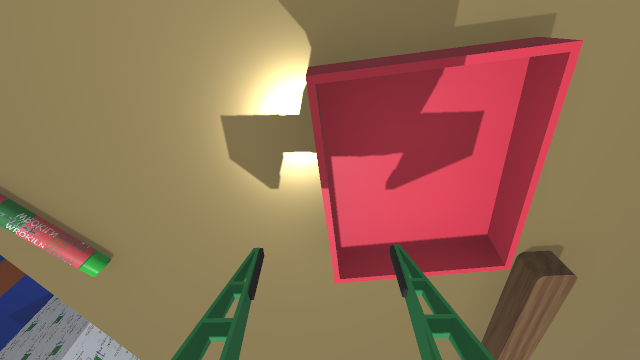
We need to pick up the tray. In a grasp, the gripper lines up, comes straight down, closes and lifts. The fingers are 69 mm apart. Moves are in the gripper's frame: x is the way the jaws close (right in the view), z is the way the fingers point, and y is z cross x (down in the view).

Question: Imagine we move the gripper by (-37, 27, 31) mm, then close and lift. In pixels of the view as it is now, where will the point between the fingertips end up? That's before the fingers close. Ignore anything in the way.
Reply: (273, 247)

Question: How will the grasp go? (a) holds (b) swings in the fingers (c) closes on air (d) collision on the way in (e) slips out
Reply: d

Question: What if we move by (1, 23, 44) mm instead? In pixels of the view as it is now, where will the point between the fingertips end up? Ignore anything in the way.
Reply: (326, 228)

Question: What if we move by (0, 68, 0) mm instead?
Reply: (328, 323)
